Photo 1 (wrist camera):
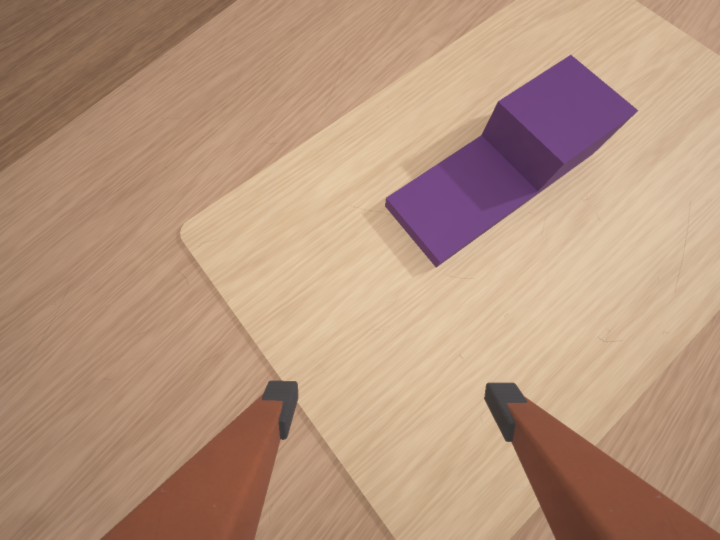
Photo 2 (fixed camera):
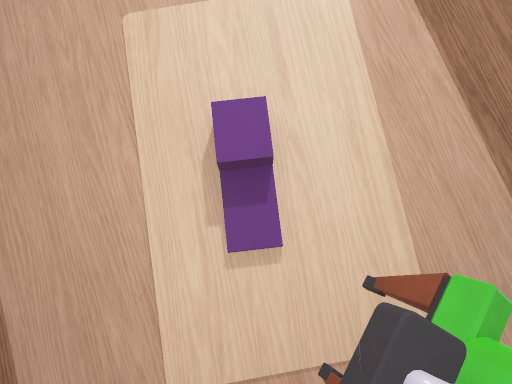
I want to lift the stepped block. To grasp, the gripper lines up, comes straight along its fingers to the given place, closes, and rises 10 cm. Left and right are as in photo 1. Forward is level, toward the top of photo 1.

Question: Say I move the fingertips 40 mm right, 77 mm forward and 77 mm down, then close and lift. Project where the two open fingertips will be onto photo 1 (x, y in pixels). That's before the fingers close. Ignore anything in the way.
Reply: [388, 257] and [491, 257]

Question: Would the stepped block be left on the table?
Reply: Yes
